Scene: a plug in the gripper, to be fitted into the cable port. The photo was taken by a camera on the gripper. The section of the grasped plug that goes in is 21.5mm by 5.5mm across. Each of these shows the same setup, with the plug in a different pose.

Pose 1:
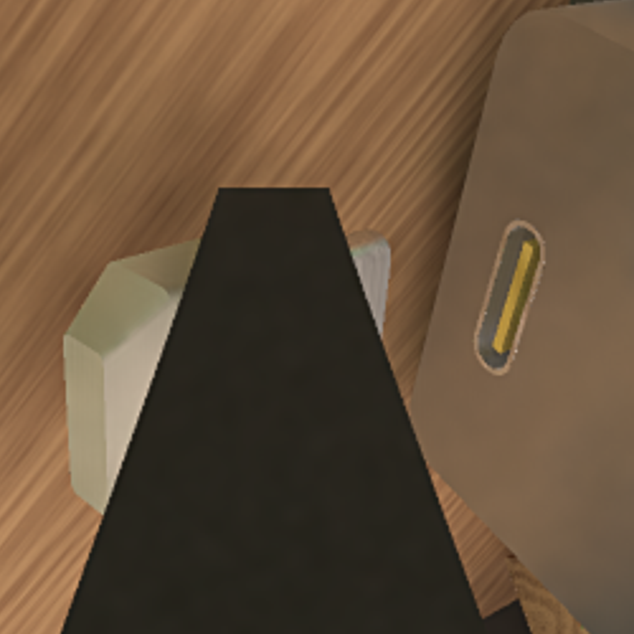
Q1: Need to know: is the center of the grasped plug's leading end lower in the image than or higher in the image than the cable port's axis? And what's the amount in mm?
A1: 3 mm higher
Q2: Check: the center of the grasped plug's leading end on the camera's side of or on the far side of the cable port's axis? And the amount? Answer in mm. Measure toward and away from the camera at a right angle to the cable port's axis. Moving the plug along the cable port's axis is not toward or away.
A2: 6 mm to the camera's side
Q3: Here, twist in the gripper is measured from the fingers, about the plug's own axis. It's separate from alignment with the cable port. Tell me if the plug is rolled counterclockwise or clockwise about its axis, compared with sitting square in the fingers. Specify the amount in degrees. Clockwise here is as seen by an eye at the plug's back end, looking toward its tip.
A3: 0°
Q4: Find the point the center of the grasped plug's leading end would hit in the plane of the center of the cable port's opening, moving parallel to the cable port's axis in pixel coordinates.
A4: [530, 268]

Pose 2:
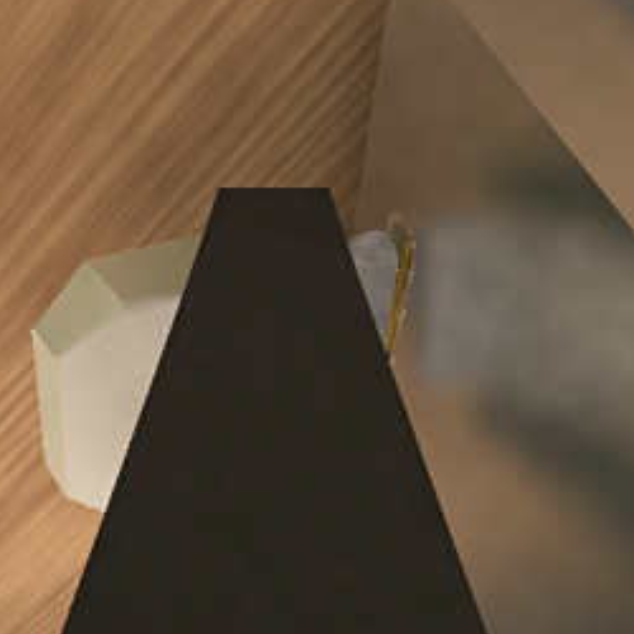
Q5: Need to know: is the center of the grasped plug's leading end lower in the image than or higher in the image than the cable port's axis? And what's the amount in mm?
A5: 2 mm lower
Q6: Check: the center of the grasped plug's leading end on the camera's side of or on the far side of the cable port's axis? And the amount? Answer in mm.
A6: 2 mm to the camera's side
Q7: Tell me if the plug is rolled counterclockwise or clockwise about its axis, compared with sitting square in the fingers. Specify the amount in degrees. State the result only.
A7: 7° clockwise
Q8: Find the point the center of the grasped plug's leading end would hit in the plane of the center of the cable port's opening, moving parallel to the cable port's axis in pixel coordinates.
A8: [397, 313]
